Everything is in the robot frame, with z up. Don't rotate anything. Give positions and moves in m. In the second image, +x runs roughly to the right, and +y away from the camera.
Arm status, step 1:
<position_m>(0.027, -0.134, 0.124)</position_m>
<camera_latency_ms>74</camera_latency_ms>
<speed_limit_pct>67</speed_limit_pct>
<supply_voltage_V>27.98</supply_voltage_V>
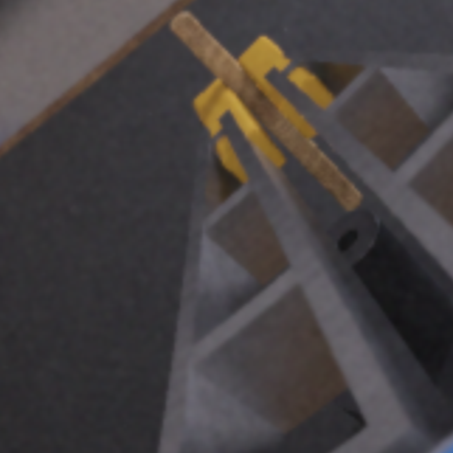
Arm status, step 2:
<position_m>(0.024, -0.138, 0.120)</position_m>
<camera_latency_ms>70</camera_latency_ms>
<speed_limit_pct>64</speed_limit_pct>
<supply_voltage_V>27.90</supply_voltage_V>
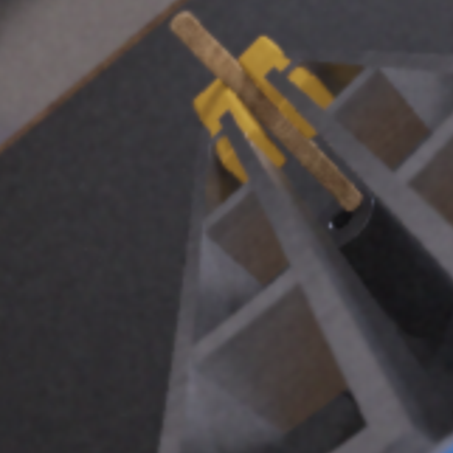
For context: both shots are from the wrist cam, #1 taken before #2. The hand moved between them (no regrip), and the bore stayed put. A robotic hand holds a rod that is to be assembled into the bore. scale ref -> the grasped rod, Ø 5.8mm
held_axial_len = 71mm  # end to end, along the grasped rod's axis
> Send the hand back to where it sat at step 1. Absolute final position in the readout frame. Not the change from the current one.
(0.027, -0.134, 0.124)

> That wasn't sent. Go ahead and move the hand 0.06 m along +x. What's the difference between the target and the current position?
(0.060, 0.000, 0.000)

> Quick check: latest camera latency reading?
70 ms
